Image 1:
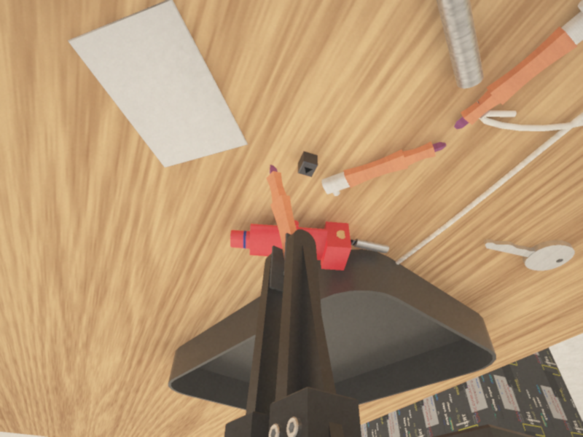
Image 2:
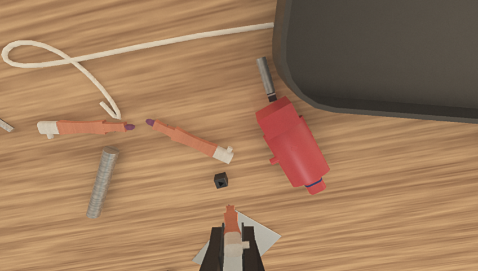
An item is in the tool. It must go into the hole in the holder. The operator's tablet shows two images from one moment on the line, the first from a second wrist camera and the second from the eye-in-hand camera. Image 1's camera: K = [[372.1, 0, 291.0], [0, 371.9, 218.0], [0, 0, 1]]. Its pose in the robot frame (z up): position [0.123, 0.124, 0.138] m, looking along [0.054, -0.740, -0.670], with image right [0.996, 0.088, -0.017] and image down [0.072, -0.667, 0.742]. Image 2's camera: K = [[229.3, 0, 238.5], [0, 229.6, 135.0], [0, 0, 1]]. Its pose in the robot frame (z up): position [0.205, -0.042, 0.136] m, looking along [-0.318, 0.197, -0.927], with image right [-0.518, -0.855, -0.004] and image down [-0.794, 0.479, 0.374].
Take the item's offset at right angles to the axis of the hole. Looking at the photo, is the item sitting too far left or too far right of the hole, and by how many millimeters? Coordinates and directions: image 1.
Too far left, 16.5 mm
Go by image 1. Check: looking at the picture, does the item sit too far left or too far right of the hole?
Too far left
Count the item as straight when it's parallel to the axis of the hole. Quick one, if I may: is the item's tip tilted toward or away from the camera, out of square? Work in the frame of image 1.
Toward
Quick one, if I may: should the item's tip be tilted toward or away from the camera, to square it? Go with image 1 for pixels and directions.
Away
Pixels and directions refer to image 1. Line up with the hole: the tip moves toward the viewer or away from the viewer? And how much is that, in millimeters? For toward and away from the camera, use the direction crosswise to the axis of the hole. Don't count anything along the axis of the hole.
4.1 mm away
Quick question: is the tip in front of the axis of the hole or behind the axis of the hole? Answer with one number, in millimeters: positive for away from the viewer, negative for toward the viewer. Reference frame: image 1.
-4.1
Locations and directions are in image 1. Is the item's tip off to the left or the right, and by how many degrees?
The left, 15°
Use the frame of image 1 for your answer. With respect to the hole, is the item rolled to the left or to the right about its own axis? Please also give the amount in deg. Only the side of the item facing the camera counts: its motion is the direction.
Unclear from this view: probably between 0° and 36° right. I'd look again from closer, or from another side.
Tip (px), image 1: (271, 165)
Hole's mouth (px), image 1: (307, 169)
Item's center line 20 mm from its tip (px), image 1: (280, 204)
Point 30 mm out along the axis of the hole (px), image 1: (308, 218)
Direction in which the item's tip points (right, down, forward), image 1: [-0.23, -0.87, 0.43]
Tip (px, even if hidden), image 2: (230, 206)
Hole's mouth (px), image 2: (220, 183)
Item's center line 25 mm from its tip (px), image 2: (231, 220)
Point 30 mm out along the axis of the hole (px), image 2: (216, 215)
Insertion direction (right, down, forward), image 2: [0.00, -0.37, 0.93]
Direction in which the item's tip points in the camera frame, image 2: [-0.06, -0.02, 1.00]
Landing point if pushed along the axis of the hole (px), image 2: (230, 203)
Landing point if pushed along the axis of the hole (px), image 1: (271, 161)
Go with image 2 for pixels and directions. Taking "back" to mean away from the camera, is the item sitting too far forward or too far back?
too far back
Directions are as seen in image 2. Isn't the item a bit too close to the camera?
No
